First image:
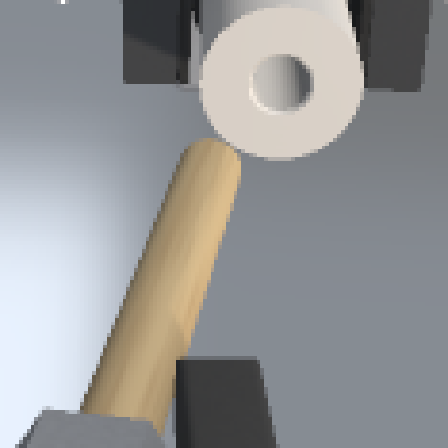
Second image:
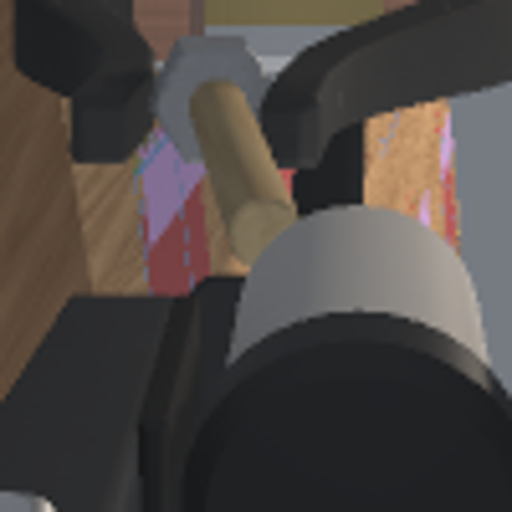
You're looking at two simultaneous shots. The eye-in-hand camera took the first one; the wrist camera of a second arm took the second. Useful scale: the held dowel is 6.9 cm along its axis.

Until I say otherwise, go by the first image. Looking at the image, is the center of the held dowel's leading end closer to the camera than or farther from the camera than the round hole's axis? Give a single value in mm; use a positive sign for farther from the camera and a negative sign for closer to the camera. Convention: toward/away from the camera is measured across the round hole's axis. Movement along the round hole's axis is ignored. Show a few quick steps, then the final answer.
Tip at (210, 166), round hole at (281, 84)
Gap along the axis ≈ 20.8 mm
Pushed straight in, it lands at (211, 94)
Its miss has a component of 5.4 px farther from the camera
Scale that way ≈ 7.93 px/mm
Offset = 5.4 / 7.93 = 0.7 mm
Answer: 0.7

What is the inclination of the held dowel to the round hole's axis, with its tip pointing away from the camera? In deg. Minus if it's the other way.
1
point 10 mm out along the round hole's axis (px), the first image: (284, 117)
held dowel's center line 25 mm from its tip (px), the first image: (172, 274)
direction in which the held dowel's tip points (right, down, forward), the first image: [0.21, -0.47, 0.86]
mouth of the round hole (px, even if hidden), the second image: (358, 322)
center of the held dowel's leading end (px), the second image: (266, 235)
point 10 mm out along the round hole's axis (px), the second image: (358, 286)
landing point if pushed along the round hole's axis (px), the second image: (255, 304)
